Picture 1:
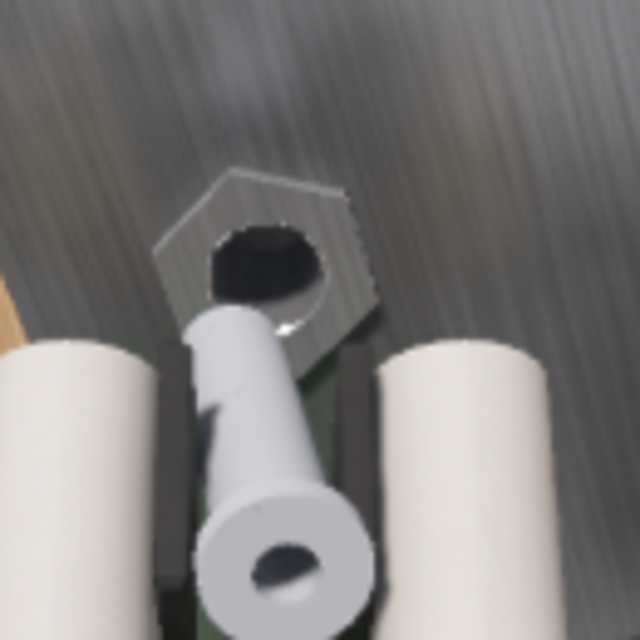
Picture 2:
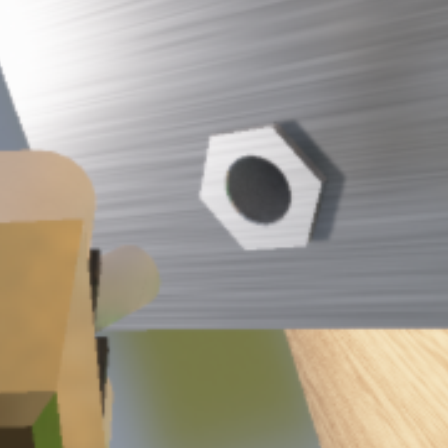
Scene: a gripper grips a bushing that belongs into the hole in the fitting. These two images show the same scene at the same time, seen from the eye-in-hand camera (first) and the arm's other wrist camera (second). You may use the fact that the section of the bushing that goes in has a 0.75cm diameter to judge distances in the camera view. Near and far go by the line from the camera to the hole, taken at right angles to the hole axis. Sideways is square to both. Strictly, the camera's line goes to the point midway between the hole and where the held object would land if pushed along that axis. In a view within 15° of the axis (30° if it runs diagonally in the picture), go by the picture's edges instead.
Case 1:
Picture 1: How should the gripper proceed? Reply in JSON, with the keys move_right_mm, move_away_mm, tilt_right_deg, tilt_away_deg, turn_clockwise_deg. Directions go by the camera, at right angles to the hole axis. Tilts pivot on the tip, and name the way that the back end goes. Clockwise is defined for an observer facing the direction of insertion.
{"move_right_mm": 2.6, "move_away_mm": 3.7, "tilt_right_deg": -6, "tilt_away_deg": 2, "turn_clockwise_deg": 0}
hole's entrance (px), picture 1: (266, 279)
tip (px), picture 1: (231, 354)
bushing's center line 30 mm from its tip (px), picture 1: (282, 556)
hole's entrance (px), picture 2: (257, 190)
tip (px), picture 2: (134, 274)
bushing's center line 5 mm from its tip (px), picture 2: (107, 288)
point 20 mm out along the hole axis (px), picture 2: (173, 253)
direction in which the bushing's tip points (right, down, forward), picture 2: [0.60, -0.25, 0.76]
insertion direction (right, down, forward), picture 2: [0.57, -0.37, 0.74]
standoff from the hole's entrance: 22.9 mm
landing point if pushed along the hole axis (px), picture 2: (233, 202)
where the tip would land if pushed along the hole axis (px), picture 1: (235, 236)

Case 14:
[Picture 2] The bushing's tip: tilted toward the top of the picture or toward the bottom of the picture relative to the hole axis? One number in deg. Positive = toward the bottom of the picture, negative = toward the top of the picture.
6

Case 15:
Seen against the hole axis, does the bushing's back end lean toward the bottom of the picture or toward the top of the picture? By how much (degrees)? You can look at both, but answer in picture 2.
up, 6°
